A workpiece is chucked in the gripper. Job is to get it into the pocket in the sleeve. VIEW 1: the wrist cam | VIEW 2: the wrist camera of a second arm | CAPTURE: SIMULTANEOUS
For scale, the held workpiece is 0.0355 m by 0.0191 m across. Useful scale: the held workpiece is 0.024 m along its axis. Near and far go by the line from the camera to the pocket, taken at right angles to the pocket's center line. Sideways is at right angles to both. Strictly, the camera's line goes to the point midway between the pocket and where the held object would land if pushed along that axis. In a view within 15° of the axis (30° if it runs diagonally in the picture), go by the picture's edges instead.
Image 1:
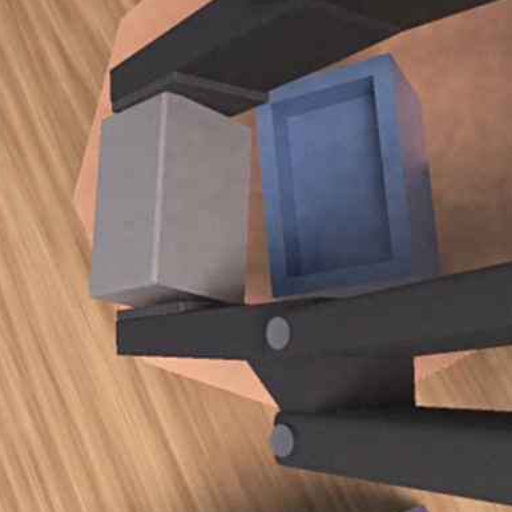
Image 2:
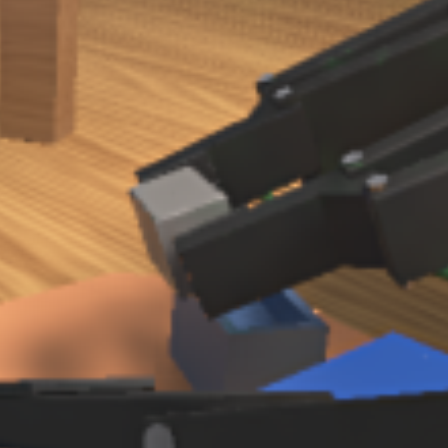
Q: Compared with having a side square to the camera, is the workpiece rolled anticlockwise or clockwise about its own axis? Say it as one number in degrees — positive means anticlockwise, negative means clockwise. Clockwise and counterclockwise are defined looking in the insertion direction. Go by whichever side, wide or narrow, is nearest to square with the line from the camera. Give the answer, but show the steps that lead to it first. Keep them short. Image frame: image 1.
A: Across its leading end, its midline runs from (210, 309) to (218, 145)
Square to the camera, that would run from (186, 305) to (243, 143)
So it's rolled about 24° anticlockwise
=> 24

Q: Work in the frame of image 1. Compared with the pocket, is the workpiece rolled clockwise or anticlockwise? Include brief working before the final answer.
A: Across its leading end, its midline runs from (210, 309) to (218, 145)
Matched to the pocket, that would run from (215, 308) to (213, 147)
So it's rolled about 4° clockwise
=> clockwise

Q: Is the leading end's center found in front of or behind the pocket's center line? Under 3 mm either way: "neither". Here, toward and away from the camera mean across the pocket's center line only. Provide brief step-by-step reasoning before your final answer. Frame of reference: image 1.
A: Image 1: leading end at (214, 226), pocket at (329, 178)
Image 2: leading end at (197, 268), pocket at (248, 296)
Let g be the gap along the axis, d the offset away from image 1's camera, and s the offset downward in image 1
s ≈ 19.6 mm
In image 1 it looks 11.8 mm out along the axis: 0.39 g + 0.91 d - 0.13 s = 11.8
In image 2 it looks 6.2 mm out along the axis: 0.91 g + 0.11 d - 0.4 s = 6.2
Solving: g = 14.3 mm, d = 9.7 mm
=> behind

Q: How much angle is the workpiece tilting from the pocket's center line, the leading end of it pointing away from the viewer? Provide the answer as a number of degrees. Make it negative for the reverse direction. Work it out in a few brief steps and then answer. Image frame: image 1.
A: If it were straight, the workpiece would be seen about 28° from end-on
It's seen about 47° from end-on
Its back end leans 47 - 28 = 19° away from the viewer, so its leading end points toward the viewer
=> -19

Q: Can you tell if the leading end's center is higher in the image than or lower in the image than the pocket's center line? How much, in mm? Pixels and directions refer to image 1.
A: 19.6 mm lower

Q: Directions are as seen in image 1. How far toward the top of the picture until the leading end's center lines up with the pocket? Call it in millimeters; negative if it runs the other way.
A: 19.6
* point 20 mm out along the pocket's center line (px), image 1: (295, 152)
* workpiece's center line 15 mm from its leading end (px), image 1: (159, 207)
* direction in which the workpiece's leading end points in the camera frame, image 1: [0.76, 0.15, 0.63]
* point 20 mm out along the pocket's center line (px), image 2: (255, 232)
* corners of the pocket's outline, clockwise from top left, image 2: (190, 273), (258, 267), (311, 321), (237, 327)
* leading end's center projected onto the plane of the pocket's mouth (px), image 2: (192, 314)
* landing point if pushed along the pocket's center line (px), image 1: (242, 238)
